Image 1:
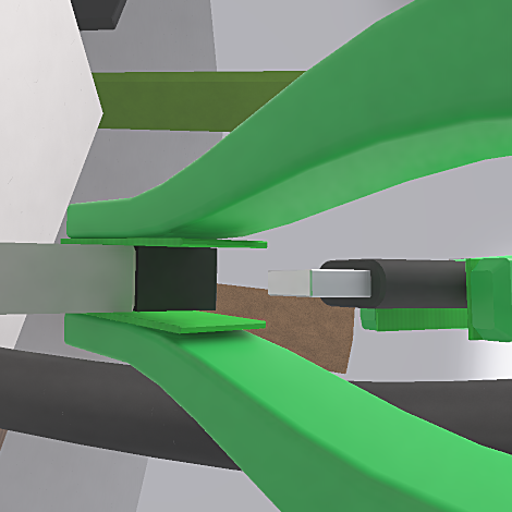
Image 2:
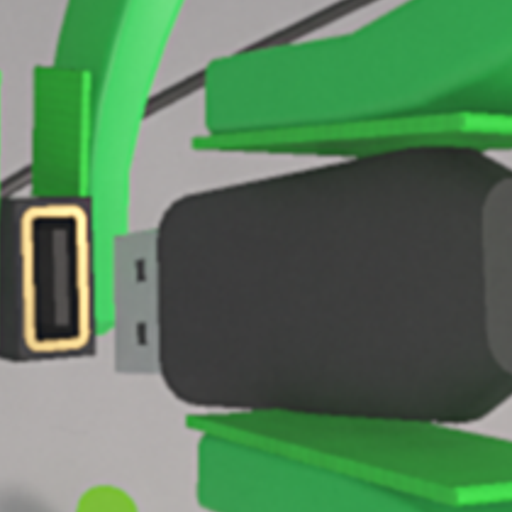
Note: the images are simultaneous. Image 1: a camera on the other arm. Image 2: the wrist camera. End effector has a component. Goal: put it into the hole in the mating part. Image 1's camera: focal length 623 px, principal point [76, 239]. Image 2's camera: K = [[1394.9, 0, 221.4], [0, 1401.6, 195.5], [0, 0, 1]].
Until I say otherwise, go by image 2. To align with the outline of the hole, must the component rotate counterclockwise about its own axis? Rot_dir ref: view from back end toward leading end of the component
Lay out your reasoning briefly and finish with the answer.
Across its leading end, its midline runs from [134, 235] to [137, 373]
Matched to the hole, that would run from [131, 235] to [140, 373]
So it's rolled about 3° clockwise
Answer: yes
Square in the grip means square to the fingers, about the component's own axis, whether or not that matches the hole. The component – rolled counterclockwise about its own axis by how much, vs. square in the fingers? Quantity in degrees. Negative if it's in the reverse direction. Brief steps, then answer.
Across its leading end, its midline runs from [134, 235] to [137, 373]
Square in the fingers, that would run from [134, 235] to [137, 373]
So it's rolled about 0°
Answer: 0
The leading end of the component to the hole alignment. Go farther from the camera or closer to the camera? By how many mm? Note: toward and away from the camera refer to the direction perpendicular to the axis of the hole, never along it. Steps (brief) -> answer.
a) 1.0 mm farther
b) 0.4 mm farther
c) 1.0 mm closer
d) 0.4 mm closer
Image 2: leading end at [136, 304], hole at [55, 278]
Image 1: leading end at [287, 282], hole at [187, 276]
Let g be the gap along the axis, d the offset away from image 2's camera, and s the offset downward in image 2
s ≈ 1.4 mm
In image 2 it looks 7.2 mm out along the axis: 0.39 g + 0.92 d - 0.01 s = 7.2
In image 1 it looks 16.8 mm out along the axis: 0.84 g - 0.07 d - 0.53 s = 16.8
Solving: g = 20.8 mm, d = -1.0 mm
Answer: a
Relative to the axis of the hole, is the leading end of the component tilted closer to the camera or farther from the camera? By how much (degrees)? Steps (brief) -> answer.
Leading end at [136, 304]
30 mm back along its center line: [324, 290]
If it were straight, that would be at [326, 330]
The difference has a component of 6.4 px closer to the camera
At about 12.01 px/mm, that's 6.4 / 12.01 = 0.5 mm
Its back end leans asin(0.5 / 30) = 1° that way, so its leading end points farther from the camera
Answer: farther, 1 degree
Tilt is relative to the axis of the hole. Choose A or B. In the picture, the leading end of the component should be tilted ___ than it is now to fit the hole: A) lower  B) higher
B
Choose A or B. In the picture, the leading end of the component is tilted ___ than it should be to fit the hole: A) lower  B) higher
A
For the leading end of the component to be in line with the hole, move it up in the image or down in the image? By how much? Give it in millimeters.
up, 1.4 mm
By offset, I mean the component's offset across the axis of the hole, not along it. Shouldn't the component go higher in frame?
Yes
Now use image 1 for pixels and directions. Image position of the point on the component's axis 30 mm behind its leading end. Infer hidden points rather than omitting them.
[427, 284]
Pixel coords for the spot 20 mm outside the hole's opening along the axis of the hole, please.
[289, 276]
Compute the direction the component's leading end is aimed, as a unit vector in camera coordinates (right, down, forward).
[-0.96, -0.03, -0.29]
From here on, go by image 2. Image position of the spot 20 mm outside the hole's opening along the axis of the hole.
[143, 288]
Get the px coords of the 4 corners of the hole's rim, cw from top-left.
[30, 216], [77, 214], [81, 339], [33, 343]
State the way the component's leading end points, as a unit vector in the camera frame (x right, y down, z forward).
[-0.49, 0.10, 0.87]
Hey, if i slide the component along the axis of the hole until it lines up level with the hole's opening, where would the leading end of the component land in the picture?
[45, 291]
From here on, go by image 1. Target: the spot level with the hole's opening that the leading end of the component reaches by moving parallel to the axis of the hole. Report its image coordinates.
[182, 283]
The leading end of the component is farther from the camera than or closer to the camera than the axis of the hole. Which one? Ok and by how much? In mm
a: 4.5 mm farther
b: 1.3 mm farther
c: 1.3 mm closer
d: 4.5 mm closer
b
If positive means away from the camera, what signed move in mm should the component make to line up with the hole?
-1.3 mm
